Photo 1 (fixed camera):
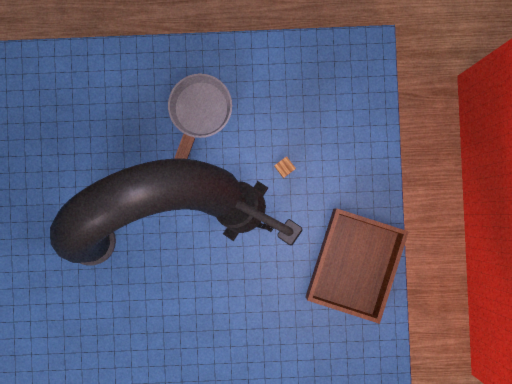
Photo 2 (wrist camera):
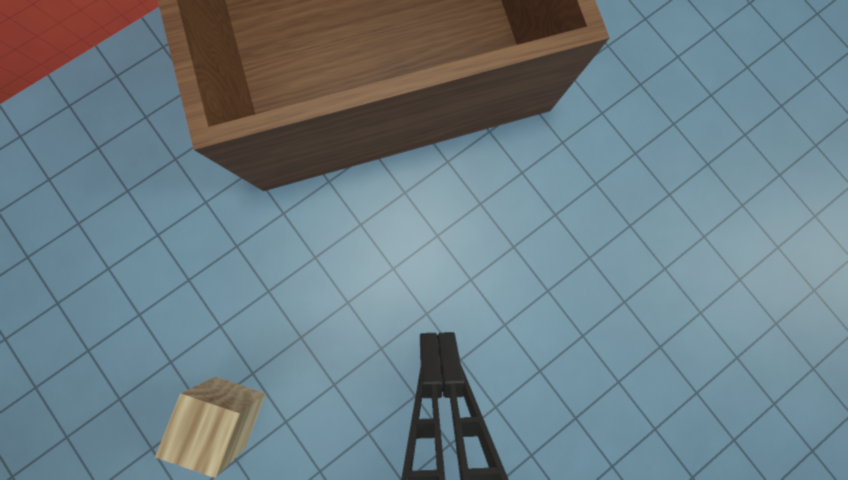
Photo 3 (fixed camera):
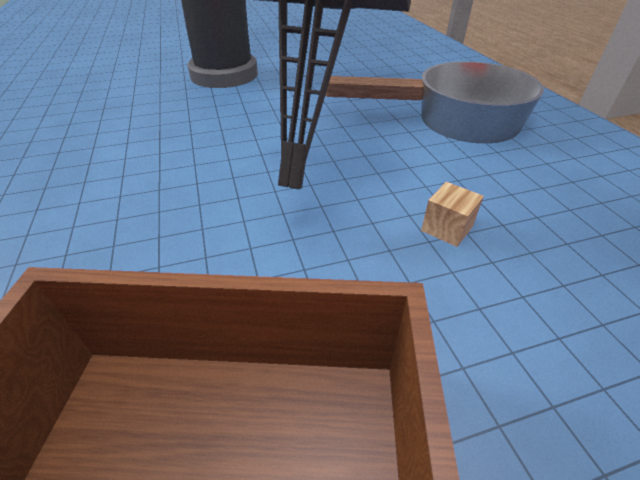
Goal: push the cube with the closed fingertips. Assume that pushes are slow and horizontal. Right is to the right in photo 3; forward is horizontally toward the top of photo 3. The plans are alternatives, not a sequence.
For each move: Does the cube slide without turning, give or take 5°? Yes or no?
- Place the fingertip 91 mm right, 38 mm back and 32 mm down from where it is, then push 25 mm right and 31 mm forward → No
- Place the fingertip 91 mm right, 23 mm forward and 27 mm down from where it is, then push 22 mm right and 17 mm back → Yes
